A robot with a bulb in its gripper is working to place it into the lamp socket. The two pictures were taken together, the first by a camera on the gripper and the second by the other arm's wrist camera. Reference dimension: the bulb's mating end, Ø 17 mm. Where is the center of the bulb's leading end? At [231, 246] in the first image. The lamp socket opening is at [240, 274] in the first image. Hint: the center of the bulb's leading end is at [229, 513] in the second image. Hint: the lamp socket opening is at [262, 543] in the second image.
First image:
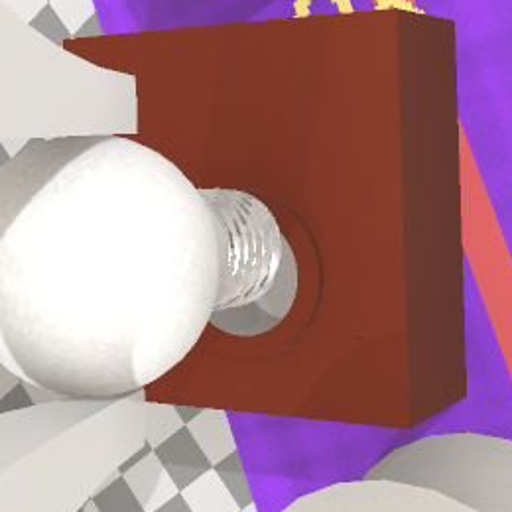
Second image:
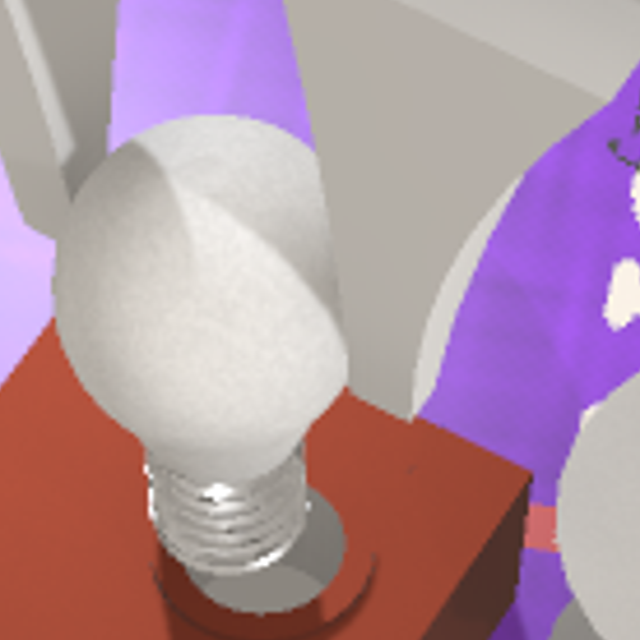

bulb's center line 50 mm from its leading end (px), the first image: [18, 272]
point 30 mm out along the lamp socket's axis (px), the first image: [129, 297]
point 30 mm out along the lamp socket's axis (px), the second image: [260, 366]
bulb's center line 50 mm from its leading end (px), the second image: [207, 187]
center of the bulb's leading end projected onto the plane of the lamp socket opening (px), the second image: [229, 527]
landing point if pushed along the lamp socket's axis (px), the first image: [239, 245]
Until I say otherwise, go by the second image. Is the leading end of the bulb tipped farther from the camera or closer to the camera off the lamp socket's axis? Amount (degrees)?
closer, 1 deg
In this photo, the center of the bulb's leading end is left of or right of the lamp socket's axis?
left
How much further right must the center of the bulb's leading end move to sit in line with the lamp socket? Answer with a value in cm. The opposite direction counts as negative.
0.35
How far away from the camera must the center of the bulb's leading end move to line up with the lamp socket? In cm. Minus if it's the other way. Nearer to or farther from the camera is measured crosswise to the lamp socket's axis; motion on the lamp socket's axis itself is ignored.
-0.22
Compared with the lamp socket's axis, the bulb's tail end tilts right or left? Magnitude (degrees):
left, 1 deg
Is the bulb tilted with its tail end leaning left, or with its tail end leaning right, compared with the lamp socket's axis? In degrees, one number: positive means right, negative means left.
-1
